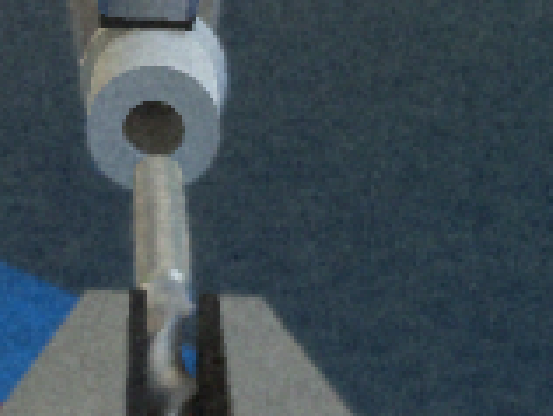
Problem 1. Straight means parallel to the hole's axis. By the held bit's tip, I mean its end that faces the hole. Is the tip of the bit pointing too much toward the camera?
Yes
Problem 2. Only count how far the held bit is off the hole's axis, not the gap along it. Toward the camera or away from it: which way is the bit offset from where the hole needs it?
Toward
